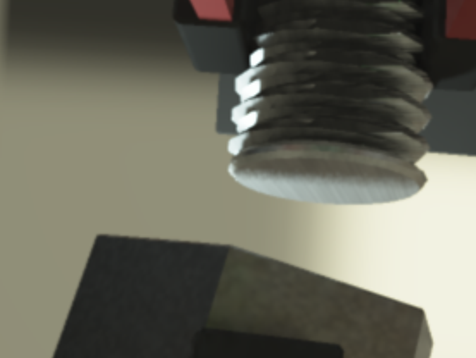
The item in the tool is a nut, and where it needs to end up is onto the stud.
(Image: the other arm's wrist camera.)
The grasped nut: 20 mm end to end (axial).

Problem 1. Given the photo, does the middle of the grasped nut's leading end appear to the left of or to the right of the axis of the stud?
left
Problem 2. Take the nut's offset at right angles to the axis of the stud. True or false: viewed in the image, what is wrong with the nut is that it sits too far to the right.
False
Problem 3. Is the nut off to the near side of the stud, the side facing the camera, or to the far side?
far
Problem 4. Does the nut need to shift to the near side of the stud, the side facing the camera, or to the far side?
near
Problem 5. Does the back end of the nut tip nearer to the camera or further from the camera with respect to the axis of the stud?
nearer
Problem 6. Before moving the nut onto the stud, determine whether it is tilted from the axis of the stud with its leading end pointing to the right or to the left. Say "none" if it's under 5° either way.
right
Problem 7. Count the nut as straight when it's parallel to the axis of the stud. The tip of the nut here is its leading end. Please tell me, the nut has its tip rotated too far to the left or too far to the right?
Too far to the right.
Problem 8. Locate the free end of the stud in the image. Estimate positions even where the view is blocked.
[326, 183]
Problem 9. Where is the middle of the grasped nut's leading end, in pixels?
[275, 289]
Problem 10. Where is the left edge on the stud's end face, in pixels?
[233, 175]
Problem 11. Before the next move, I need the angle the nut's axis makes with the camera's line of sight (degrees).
82
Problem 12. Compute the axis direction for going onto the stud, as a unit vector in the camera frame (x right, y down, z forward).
[0.07, -0.94, 0.32]
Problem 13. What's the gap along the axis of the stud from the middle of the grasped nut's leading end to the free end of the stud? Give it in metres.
0.0116 m
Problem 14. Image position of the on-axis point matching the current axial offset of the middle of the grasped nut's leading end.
[318, 283]
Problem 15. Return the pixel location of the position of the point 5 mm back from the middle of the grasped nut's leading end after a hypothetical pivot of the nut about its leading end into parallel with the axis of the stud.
[271, 331]
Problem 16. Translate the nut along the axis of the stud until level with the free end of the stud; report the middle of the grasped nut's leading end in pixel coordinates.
[284, 196]
